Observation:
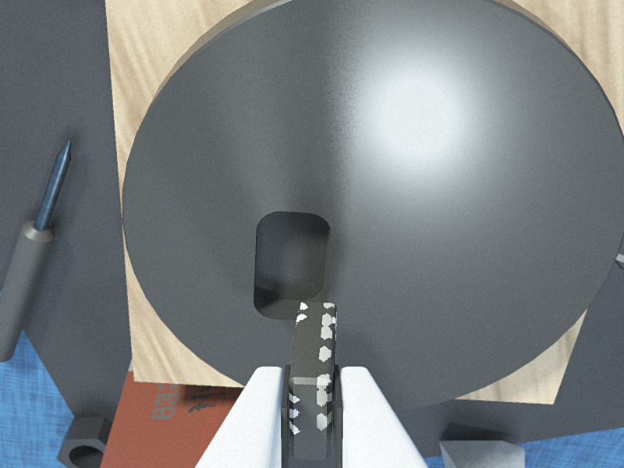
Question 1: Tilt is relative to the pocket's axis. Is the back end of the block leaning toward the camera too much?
Yes
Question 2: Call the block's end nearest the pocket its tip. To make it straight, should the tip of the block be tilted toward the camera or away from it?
The tip should be tilted 2.0° toward the camera.
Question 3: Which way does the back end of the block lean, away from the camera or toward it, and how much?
Toward the camera, 2.0 degrees.
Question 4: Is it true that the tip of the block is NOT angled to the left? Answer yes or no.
yes
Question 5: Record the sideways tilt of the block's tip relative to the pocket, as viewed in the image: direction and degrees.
Right, 3.8°
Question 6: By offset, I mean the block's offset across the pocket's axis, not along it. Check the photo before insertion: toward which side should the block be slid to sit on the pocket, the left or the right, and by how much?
The left, 5.9 mm
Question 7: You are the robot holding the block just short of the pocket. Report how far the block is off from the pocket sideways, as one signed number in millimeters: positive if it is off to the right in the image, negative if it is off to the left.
+5.9 mm
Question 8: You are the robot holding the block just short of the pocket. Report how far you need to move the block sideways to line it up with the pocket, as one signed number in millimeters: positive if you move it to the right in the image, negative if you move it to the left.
-5.9 mm
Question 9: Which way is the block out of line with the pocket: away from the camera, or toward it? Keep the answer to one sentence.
It is out of line away from the camera.
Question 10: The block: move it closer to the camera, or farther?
Closer
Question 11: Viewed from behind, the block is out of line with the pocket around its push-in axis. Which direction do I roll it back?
Clockwise
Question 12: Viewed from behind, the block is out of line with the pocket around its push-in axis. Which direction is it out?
Counterclockwise
